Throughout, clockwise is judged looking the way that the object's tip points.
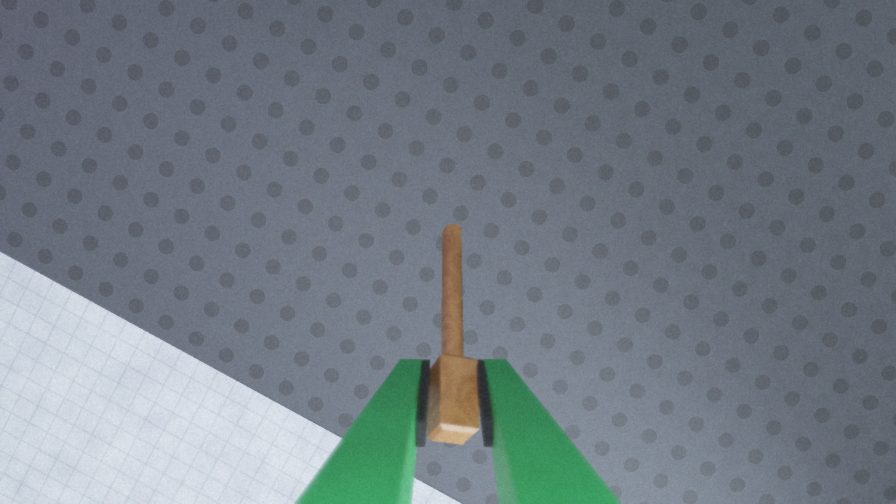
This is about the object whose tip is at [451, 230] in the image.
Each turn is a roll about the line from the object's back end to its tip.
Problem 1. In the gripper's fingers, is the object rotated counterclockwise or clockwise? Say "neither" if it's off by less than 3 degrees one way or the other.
Clockwise
